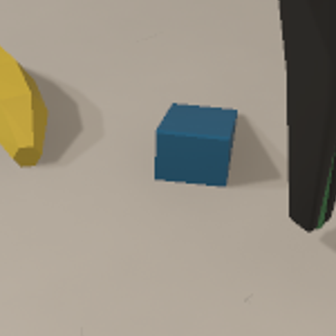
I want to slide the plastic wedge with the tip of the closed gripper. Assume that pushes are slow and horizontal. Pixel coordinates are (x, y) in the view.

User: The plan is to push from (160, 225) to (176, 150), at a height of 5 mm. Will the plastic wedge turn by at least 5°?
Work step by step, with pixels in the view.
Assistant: In the view, it goes mostly up.
The center of mass is at (196, 139). Projected to the push's height, it's at (196, 146).
The push's line passes left of the center of mass.
Pushing up, left of the center of mass, turns it clockwise.
Answer: Yes.
